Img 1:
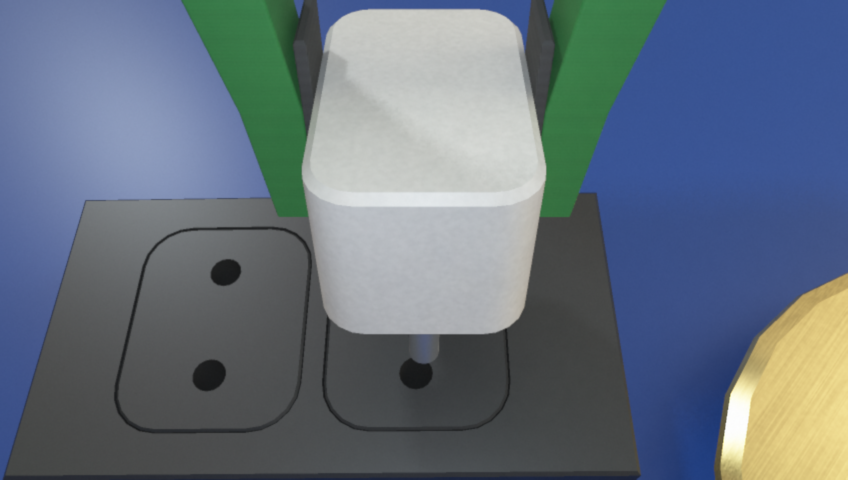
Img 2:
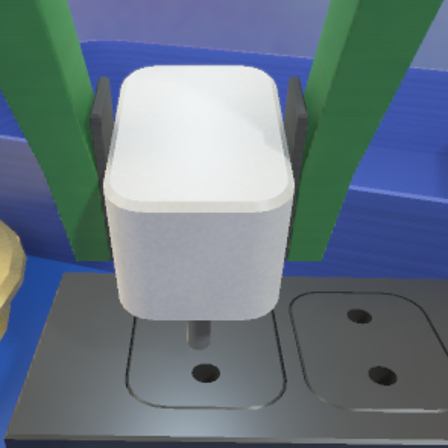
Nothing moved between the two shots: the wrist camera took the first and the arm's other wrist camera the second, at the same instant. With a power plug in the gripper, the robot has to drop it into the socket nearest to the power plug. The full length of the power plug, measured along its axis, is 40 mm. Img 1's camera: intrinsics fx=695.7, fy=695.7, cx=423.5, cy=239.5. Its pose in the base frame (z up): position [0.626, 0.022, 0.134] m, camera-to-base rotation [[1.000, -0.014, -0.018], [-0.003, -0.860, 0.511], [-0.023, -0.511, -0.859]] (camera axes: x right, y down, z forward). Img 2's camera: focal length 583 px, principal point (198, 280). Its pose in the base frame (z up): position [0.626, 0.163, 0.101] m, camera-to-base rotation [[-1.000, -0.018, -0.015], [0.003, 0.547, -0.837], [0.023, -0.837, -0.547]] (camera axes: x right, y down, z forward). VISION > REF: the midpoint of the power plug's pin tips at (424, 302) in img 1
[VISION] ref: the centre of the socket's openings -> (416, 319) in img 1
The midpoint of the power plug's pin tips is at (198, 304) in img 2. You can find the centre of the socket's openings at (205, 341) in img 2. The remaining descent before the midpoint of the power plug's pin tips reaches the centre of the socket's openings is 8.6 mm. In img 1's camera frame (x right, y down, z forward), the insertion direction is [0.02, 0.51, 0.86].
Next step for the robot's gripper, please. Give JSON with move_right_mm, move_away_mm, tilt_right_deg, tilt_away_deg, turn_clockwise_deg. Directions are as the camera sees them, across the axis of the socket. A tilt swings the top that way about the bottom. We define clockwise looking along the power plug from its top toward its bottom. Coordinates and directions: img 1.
{"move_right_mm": -1.4, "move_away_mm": 1.1, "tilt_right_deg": -2, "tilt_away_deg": -13, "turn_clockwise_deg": 0}
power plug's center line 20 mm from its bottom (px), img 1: (424, 211)
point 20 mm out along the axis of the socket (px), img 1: (411, 262)
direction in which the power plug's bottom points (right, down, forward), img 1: [0.00, 0.69, 0.72]
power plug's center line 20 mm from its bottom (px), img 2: (198, 227)
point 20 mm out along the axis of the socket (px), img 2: (208, 257)
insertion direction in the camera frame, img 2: [-0.02, 0.84, 0.55]
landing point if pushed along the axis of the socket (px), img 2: (197, 338)
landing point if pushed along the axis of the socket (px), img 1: (425, 324)
